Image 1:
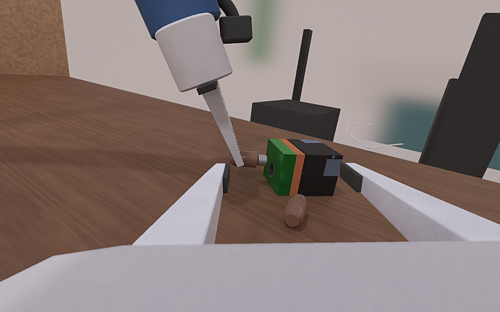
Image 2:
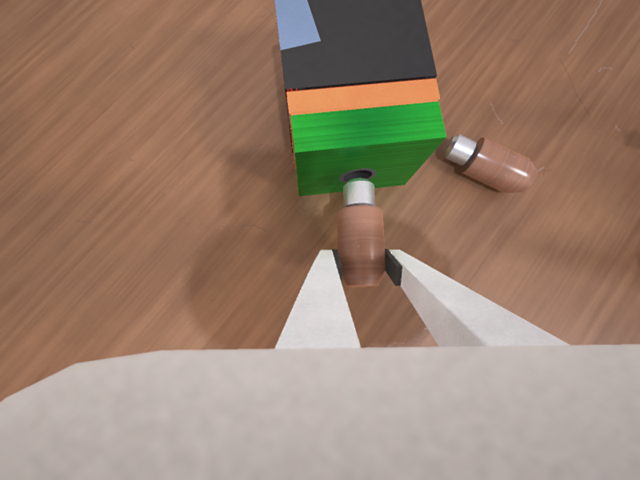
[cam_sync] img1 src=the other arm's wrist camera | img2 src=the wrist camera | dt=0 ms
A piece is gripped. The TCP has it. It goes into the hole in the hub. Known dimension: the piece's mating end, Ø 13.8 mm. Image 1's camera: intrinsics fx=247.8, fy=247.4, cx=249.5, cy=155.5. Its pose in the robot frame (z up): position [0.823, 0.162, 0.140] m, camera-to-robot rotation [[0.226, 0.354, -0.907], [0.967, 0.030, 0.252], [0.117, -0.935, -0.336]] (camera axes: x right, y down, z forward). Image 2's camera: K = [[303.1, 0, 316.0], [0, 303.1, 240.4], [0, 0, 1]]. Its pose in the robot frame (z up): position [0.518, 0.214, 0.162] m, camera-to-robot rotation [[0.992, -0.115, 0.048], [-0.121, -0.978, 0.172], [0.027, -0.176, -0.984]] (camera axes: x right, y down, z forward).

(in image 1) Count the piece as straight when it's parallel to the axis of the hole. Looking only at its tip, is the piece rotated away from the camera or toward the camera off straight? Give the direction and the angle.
Toward the camera, 5.8°
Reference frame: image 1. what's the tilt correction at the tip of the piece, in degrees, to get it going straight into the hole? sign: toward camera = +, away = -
-5.8°
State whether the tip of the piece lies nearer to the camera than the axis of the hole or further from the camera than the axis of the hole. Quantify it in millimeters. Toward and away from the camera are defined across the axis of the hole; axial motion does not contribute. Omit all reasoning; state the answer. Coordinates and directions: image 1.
1.8 mm nearer
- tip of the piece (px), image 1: [267, 160]
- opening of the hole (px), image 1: [271, 169]
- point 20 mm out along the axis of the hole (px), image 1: [256, 168]
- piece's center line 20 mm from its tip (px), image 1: [251, 159]
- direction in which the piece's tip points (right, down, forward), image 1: [0.99, 0.08, 0.15]
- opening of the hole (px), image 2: [357, 176]
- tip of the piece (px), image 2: [358, 182]
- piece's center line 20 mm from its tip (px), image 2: [359, 225]
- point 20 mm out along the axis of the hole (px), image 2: [363, 215]
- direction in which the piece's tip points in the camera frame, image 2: [-0.01, -0.98, 0.19]
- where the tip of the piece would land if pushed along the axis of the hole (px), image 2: [356, 167]
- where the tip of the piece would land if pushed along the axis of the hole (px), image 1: [272, 160]
